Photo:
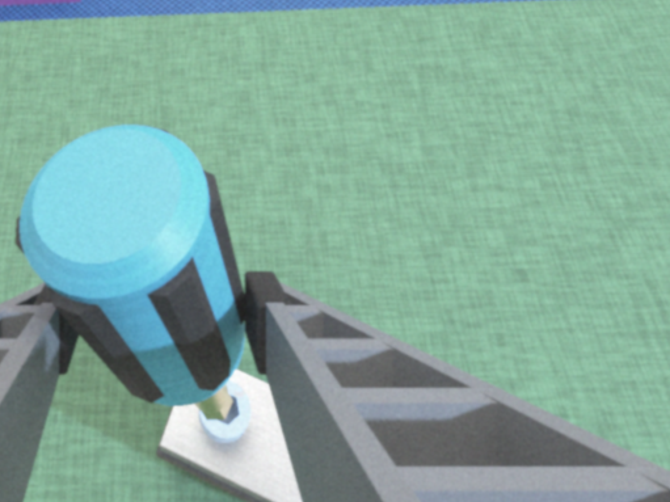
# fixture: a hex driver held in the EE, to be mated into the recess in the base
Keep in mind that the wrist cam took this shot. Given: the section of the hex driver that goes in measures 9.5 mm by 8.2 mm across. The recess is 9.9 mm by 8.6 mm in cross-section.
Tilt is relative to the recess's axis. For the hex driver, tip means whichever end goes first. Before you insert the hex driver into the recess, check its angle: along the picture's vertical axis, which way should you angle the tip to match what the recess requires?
Up
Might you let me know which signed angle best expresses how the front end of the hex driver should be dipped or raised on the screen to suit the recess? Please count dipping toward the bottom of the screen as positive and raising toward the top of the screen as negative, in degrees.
-4°
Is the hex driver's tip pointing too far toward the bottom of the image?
Yes
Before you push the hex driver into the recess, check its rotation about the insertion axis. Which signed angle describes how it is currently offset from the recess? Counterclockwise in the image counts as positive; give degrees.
+23°
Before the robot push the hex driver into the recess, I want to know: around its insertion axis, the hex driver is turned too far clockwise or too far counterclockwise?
Too far counterclockwise
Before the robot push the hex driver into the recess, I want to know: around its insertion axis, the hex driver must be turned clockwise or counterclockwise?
Clockwise
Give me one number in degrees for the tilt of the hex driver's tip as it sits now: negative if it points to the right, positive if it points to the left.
-10°
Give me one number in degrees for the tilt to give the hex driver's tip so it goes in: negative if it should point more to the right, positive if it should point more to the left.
+10°
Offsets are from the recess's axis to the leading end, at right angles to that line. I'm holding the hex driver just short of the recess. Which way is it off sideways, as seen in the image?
Left.
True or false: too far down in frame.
True
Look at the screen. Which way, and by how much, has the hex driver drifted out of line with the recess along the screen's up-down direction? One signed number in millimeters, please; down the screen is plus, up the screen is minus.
+5 mm
